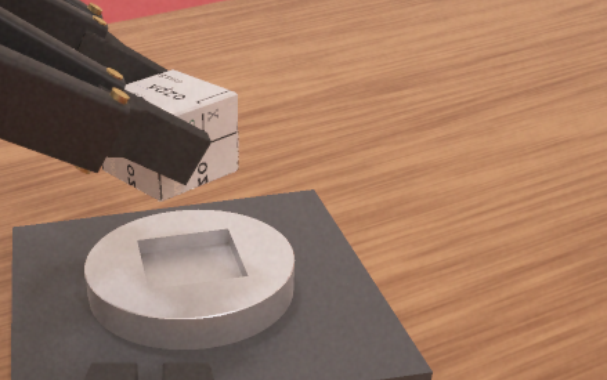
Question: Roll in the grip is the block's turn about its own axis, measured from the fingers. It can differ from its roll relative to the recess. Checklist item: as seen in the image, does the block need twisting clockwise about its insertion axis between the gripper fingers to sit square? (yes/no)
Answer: Yes
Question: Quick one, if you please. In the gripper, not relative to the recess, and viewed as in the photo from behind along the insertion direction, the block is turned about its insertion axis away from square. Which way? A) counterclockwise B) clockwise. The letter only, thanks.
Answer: A
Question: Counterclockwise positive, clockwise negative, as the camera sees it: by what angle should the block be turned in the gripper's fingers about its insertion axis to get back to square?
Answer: -29.4°
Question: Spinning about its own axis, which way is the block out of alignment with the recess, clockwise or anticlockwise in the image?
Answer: It's out anticlockwise.
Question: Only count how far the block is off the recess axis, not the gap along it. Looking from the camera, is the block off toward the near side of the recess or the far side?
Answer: Far side
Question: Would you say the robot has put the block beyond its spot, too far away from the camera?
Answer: Yes
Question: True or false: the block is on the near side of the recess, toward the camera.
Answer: False
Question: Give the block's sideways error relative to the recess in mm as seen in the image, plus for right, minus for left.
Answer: -5 mm
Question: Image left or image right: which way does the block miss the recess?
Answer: Image left
